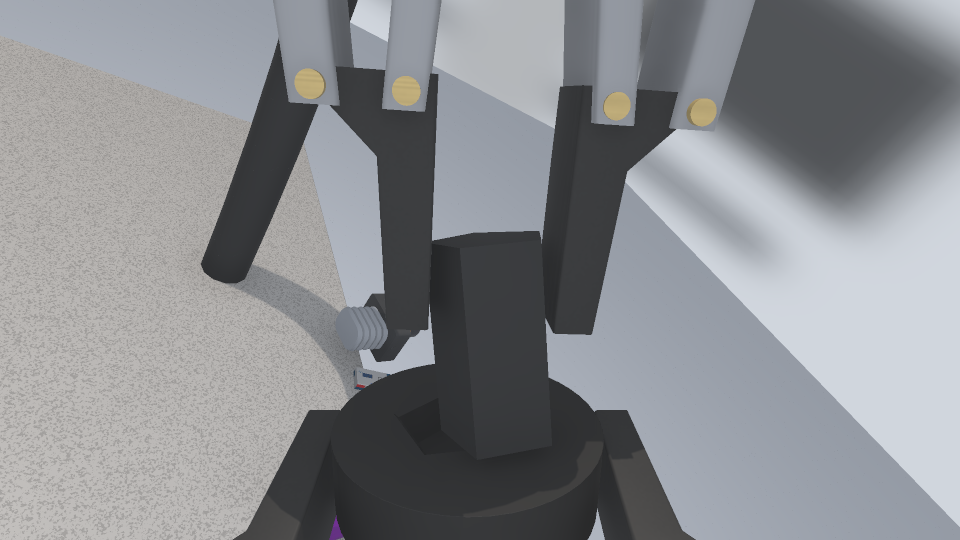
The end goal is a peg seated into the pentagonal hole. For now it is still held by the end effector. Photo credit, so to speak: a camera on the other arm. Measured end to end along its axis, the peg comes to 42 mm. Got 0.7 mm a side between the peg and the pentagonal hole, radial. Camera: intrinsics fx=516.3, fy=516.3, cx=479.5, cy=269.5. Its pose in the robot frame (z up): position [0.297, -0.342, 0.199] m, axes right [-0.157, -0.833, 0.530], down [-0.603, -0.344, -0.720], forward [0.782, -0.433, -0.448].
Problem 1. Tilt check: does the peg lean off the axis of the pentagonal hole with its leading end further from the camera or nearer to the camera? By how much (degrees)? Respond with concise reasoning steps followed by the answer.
If it were straight, the peg would be seen about 57° from end-on
It's seen about 63° from end-on
Its tail end leans 63 - 57 = 6° further from the camera, so its leading end points nearer to the camera
Answer: 6° nearer

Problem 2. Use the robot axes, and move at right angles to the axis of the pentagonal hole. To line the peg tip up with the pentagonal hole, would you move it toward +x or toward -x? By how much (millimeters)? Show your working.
Move to the right ≈ -9.8 mm, along [-0.18, -0.84, 0.52]
Move further from the camera ≈ 6.3 mm, along [0.91, -0.33, -0.23]
x: -9.8 × -0.18 + 6.3 × 0.91 = 7.5 mm
Answer: 7.5 mm +x

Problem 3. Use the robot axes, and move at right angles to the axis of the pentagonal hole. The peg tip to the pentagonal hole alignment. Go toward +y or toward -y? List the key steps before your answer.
Move to the right ≈ -9.8 mm, along [-0.18, -0.84, 0.52]
Move further from the camera ≈ 6.3 mm, along [0.91, -0.33, -0.23]
y: -9.8 × -0.84 + 6.3 × -0.33 = 6.2 mm
Answer: +y

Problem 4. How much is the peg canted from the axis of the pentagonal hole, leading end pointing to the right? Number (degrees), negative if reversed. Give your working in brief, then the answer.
Leading end at (501, 428)
30 mm back along its center line: (491, 296)
If it were straight, that would be at (505, 300)
The difference has a component of 13.8 px to the left
At about 4.81 px/mm, that's 13.8 / 4.81 = 2.9 mm
Its tail end leans asin(2.9 / 30) = 6° that way, so its leading end points to the right
Answer: 6

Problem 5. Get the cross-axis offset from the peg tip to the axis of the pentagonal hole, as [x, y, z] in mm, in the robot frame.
[7.5, 6.2, -6.5]

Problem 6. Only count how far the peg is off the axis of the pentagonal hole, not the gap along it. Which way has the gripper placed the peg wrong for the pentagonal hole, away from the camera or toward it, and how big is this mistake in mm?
Toward the camera, 6.3 mm.

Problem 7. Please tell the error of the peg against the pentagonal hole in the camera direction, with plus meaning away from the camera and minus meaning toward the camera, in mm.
-6.3 mm

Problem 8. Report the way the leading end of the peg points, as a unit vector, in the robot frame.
[-0.46, -0.48, -0.75]

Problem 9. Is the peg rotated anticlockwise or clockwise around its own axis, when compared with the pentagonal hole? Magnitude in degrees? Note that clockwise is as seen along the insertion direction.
1° anticlockwise

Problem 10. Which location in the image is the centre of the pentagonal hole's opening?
(458, 418)

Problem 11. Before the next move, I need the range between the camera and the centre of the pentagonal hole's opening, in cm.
12.6 cm

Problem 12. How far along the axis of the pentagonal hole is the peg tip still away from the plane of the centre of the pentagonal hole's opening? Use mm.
1.7 mm

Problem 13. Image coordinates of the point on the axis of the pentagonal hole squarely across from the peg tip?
(458, 412)

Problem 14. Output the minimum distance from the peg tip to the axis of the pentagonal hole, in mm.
11.7
